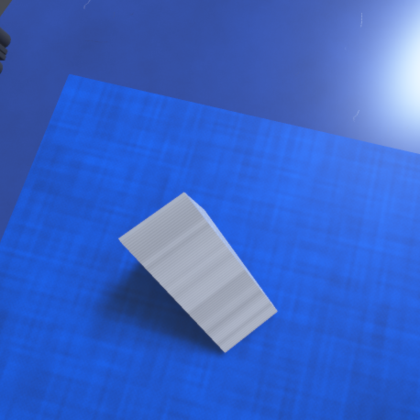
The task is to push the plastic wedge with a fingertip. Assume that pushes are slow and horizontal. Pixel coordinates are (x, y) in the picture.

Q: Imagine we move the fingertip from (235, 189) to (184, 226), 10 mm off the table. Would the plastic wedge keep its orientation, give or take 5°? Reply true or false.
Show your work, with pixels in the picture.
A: In the picture, it goes mostly left.
The center of mass is at (198, 262).
The push's line passes above the center of mass.
Pushing left, above the center of mass, turns it counterclockwise.
Answer: false
